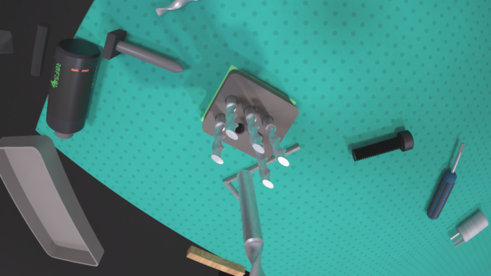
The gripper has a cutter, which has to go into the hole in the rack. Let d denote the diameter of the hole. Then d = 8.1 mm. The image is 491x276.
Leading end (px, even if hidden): (244, 174)
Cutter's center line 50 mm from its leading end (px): (257, 268)
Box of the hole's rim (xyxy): [233, 123, 244, 133]
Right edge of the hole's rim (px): (244, 128)
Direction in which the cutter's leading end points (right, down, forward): [-0.09, -0.54, 0.84]
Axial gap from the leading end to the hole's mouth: 79.4 mm
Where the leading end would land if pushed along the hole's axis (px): (239, 121)
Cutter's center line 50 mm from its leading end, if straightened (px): (251, 250)

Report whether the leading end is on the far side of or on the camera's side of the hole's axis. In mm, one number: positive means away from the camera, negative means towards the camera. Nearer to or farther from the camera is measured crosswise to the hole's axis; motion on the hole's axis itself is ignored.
-5.4

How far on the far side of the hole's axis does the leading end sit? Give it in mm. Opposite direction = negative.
-5.4

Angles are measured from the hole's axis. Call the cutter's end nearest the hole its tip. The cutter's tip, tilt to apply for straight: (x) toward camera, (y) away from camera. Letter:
y

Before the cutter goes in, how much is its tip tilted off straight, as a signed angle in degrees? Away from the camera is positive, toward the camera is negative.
-11°

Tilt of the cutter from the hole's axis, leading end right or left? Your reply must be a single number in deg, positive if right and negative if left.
-1

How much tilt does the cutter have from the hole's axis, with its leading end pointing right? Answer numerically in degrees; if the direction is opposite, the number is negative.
-1
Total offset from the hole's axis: 5.4 mm
